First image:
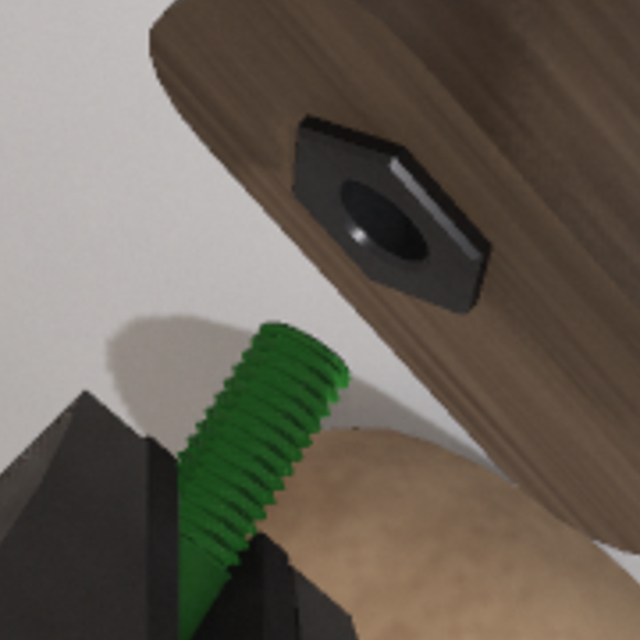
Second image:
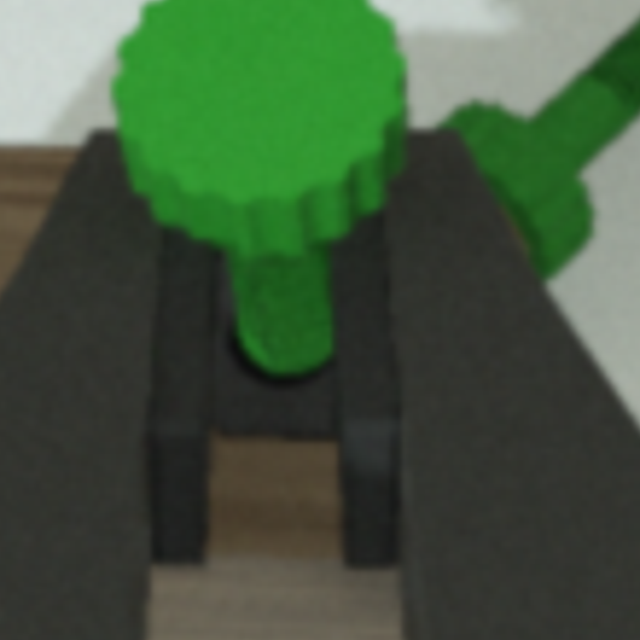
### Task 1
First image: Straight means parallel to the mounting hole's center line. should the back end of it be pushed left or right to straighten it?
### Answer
left
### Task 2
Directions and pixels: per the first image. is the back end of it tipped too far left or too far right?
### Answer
right
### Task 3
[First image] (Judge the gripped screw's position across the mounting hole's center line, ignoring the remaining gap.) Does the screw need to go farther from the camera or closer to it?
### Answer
Farther from the camera, by 4.1 mm.
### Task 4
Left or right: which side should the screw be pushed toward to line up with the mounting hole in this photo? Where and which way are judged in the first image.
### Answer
left
